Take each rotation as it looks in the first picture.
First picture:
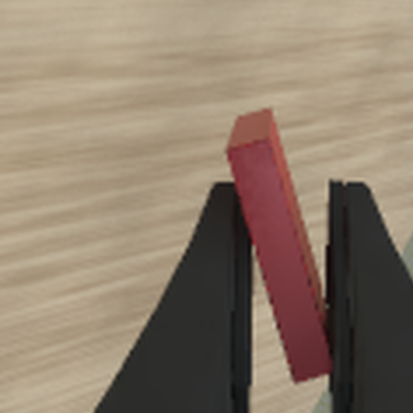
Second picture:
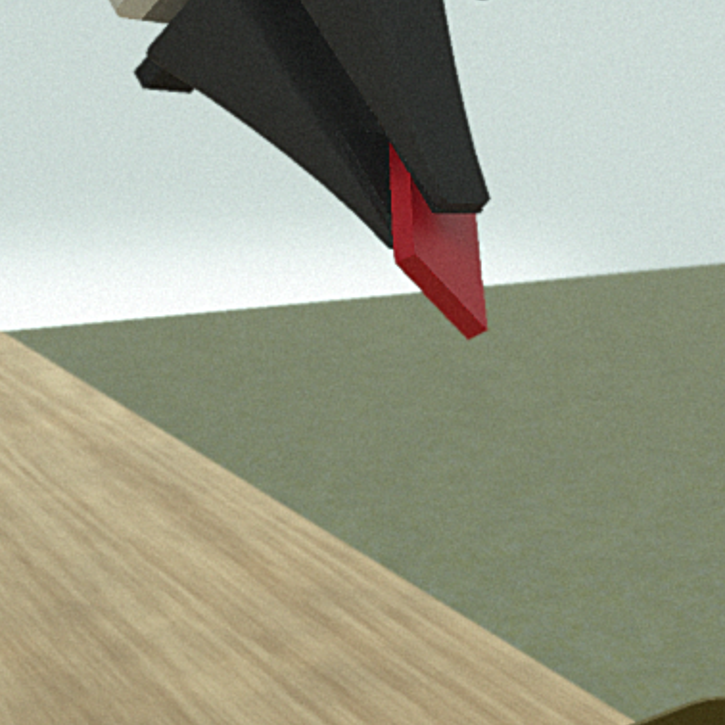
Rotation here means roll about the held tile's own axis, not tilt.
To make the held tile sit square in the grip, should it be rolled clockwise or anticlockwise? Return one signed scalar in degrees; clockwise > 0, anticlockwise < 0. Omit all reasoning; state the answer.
+15.9
